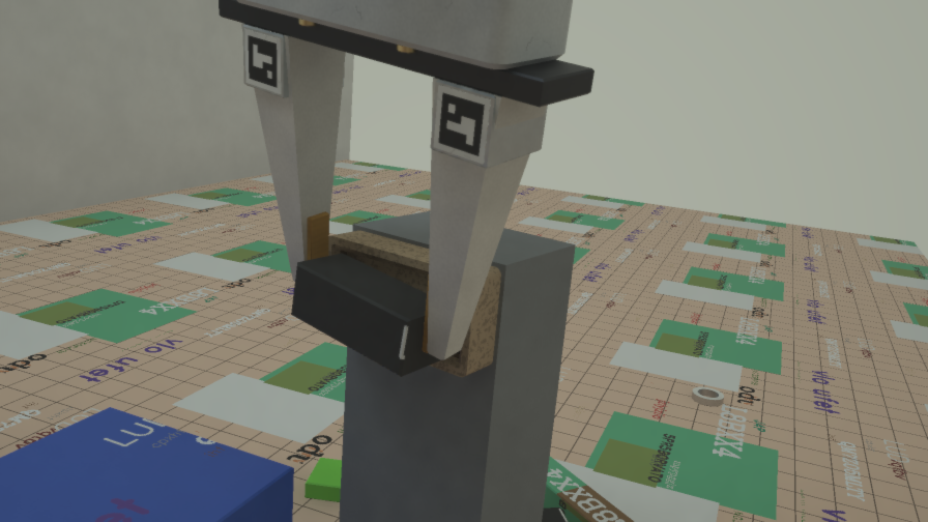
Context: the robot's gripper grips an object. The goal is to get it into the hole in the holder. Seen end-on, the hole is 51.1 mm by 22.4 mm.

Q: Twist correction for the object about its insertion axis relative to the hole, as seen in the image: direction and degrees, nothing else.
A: counterclockwise 7°
